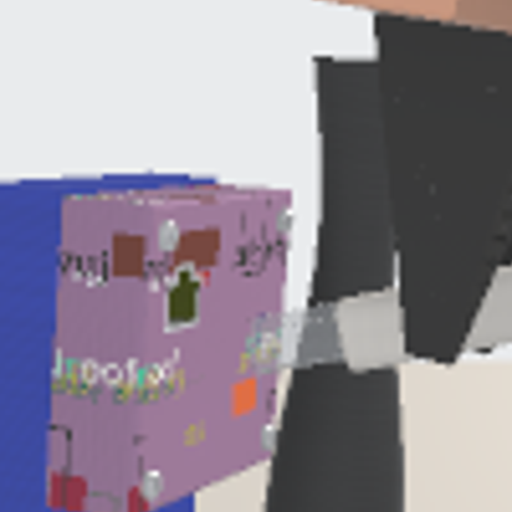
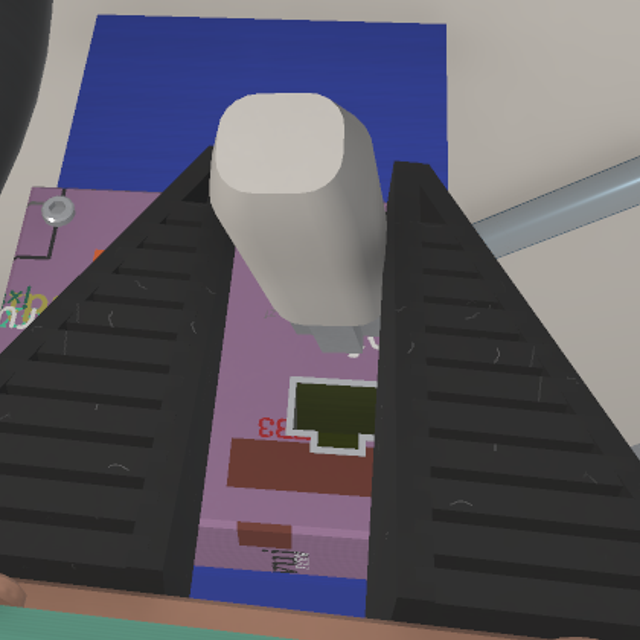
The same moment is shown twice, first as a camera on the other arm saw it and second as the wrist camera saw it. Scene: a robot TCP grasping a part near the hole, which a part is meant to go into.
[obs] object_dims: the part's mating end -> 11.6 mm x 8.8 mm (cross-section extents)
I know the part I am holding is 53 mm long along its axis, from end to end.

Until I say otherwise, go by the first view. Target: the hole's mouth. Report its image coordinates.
(183, 302)
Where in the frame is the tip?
(258, 352)
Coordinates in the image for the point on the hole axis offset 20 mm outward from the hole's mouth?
(297, 316)
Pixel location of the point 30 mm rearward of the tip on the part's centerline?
(442, 317)
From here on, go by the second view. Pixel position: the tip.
(344, 310)
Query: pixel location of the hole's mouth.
(339, 408)
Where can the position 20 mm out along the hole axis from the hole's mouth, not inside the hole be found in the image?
(344, 332)
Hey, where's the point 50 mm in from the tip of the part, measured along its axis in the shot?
(284, 156)
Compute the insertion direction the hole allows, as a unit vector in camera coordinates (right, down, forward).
[0.06, 0.56, 0.83]
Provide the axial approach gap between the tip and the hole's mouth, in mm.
13.9 mm
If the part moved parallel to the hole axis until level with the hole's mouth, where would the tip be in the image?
(341, 364)
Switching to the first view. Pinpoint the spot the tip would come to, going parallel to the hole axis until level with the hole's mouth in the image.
(180, 342)
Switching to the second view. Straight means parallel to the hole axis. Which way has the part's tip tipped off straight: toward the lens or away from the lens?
Away from the lens, by 17°.
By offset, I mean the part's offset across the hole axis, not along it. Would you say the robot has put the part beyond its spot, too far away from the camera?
Yes
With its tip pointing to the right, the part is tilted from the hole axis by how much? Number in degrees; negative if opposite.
6
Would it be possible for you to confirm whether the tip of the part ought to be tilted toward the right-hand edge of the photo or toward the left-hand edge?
It ought to be tilted toward the left-hand edge.
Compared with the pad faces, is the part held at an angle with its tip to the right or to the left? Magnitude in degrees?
Right, 9 degrees
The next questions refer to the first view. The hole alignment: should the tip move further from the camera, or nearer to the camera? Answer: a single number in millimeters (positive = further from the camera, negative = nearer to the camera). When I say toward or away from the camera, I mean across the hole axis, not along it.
-1.0
